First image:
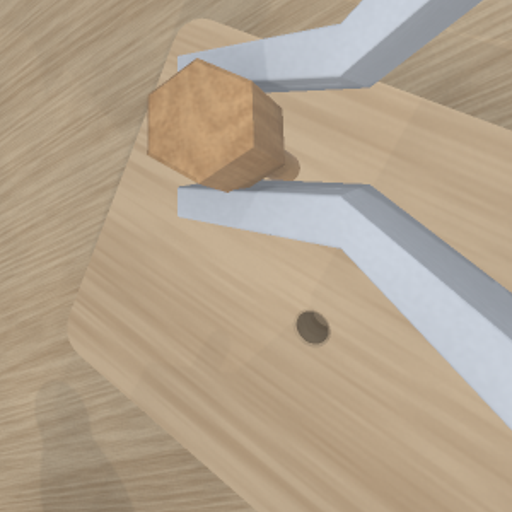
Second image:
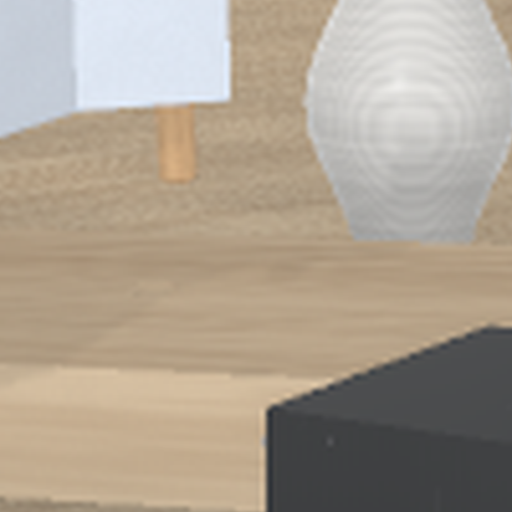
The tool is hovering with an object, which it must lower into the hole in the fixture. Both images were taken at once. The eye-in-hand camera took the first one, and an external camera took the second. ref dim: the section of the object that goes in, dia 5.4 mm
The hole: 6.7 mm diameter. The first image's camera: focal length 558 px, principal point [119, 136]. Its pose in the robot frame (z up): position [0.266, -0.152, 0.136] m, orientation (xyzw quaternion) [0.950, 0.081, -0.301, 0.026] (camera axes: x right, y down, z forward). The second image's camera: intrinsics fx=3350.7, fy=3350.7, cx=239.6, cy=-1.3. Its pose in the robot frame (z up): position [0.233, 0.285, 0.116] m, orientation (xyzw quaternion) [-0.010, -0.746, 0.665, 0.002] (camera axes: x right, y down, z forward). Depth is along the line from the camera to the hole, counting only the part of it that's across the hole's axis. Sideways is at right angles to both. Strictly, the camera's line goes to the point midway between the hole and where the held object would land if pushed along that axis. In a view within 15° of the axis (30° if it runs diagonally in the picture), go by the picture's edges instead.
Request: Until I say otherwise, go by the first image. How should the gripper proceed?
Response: Swing the object's rear end 6.2° down in the image and 10.1° farther from the camera, pivoting on its tip. Move the object 0.027 m down in the image and 0.021 m farther from the camera. Then slide it straight in.
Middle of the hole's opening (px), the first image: [311, 328]
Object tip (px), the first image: [284, 168]
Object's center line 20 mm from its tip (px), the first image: [250, 149]
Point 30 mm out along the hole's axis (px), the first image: [258, 379]
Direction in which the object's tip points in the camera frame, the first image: [0.50, 0.19, 0.85]
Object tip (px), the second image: [178, 177]
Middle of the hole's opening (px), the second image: [153, 289]
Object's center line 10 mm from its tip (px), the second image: [174, 108]
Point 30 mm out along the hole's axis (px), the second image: [150, 86]
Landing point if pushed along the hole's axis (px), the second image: [180, 339]
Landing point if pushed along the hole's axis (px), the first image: [320, 163]
